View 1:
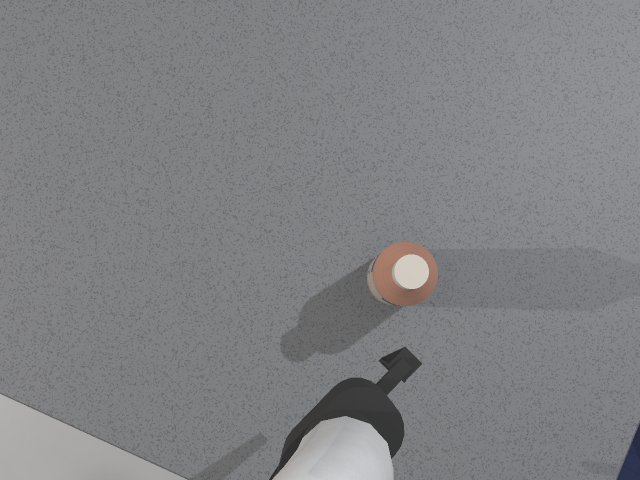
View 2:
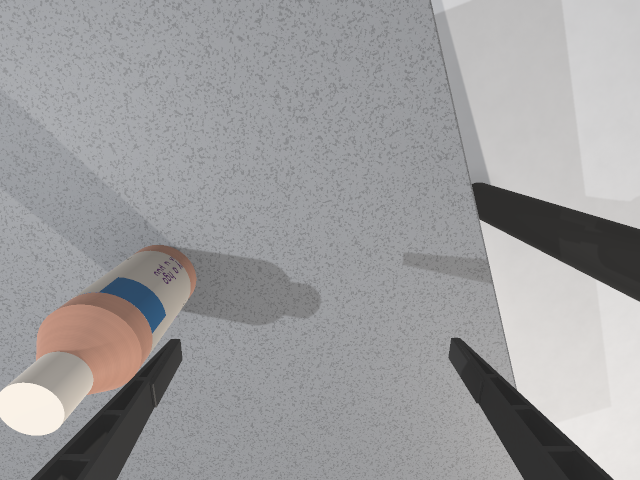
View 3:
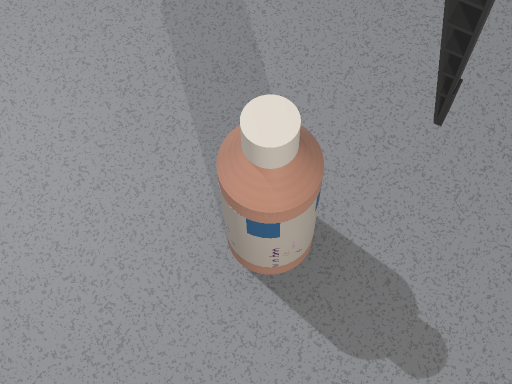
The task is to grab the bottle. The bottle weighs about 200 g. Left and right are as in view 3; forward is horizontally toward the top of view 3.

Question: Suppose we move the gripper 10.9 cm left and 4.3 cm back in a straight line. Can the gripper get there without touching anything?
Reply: Yes.
